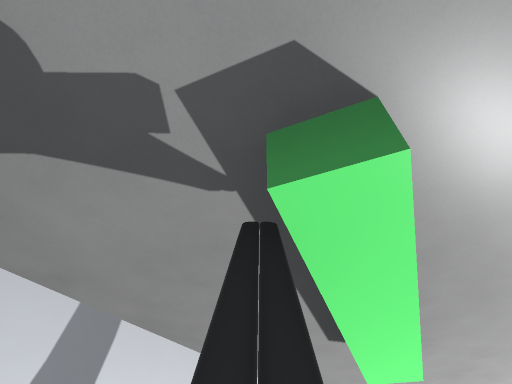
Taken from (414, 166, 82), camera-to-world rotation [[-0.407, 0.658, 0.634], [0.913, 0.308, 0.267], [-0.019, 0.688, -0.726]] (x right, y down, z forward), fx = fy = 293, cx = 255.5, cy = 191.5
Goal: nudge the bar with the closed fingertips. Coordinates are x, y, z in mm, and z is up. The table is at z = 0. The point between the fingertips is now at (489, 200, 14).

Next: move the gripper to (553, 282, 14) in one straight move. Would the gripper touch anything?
Yes

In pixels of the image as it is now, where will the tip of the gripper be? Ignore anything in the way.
(342, 330)

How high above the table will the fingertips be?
14 mm
